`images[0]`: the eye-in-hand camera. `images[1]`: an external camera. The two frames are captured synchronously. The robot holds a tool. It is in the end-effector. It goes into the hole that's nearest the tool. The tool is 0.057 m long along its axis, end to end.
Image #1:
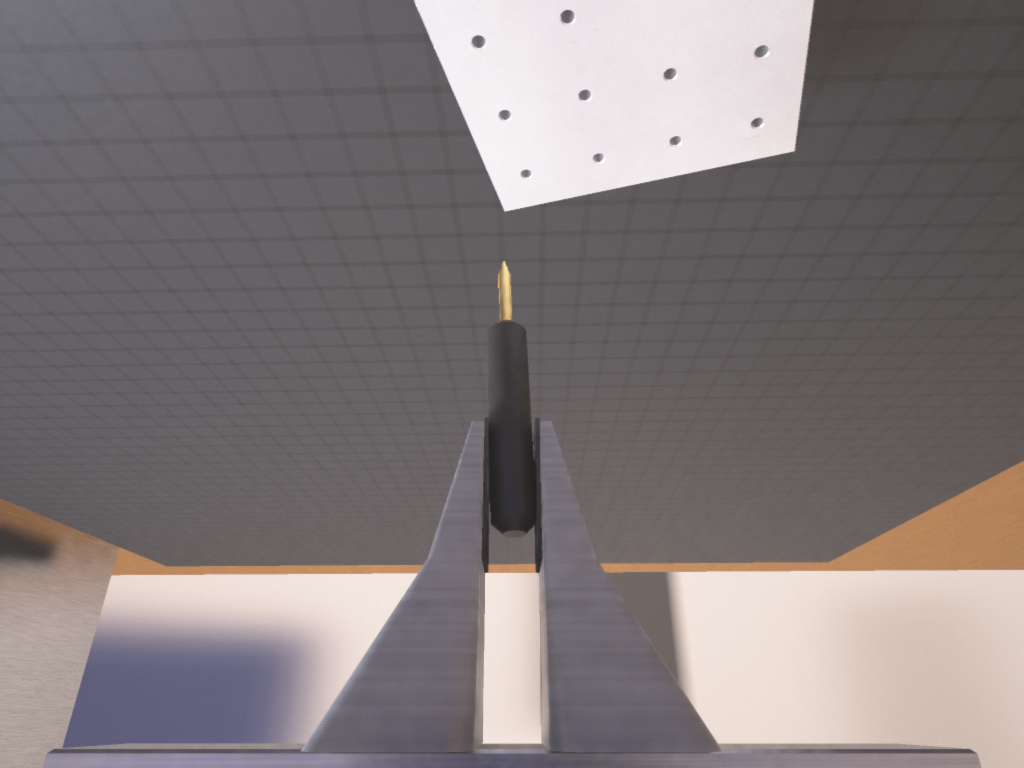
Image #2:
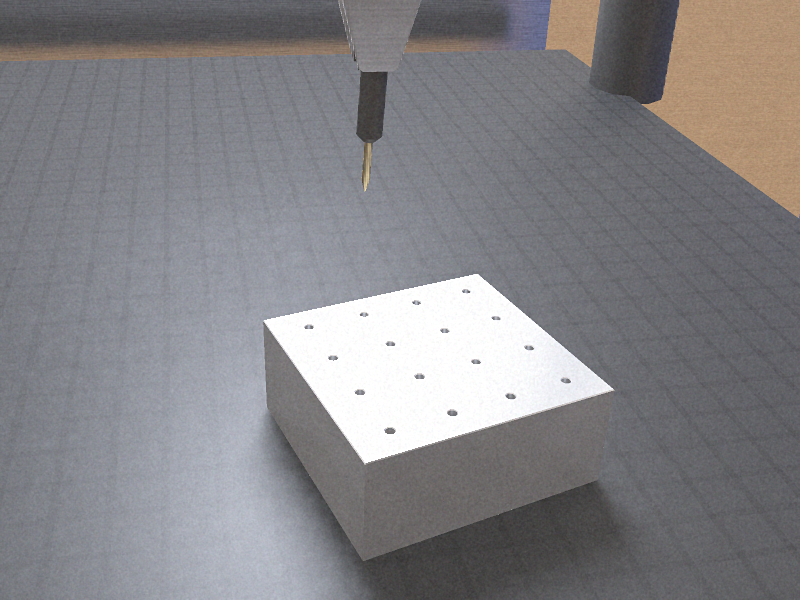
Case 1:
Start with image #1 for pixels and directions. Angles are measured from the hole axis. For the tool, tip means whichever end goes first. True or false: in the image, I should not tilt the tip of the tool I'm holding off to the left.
True

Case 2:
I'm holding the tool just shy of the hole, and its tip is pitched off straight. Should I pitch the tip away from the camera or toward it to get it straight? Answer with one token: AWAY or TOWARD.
TOWARD

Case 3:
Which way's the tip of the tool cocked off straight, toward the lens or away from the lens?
Away

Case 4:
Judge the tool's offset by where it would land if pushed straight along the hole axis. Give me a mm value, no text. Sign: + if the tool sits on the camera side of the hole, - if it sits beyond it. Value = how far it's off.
-1

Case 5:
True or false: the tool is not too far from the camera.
False
